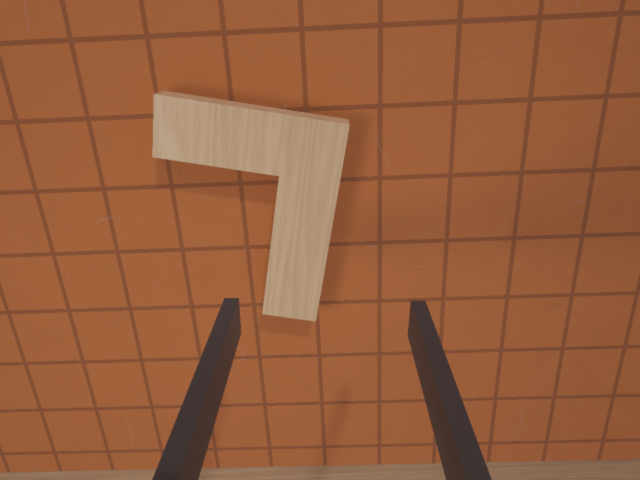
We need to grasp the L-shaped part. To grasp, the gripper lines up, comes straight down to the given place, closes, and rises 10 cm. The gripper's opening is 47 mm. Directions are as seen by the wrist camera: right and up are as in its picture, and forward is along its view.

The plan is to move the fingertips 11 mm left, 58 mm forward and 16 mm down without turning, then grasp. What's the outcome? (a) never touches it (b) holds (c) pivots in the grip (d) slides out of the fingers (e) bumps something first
a
